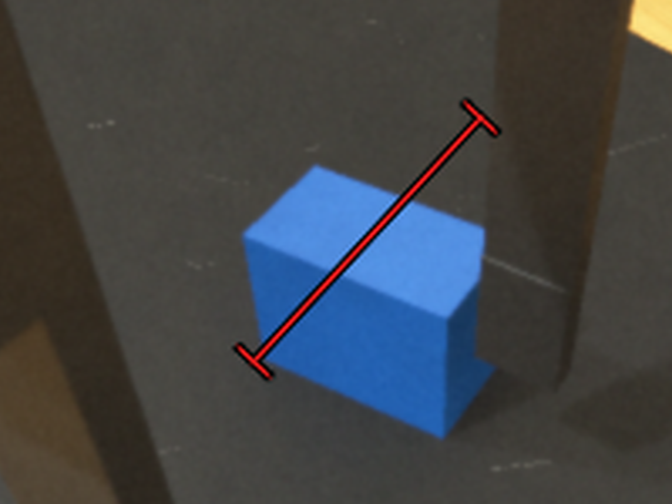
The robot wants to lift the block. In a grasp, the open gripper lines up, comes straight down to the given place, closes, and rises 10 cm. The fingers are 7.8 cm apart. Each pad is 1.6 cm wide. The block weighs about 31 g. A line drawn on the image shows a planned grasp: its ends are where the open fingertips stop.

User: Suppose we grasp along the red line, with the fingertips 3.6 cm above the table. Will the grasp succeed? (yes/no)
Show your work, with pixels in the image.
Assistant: Open fingertips: (253, 361) and (480, 117)
Way in: clear.
Between the pads: nothing. They close 0.4 cm short of it.
Answer: no
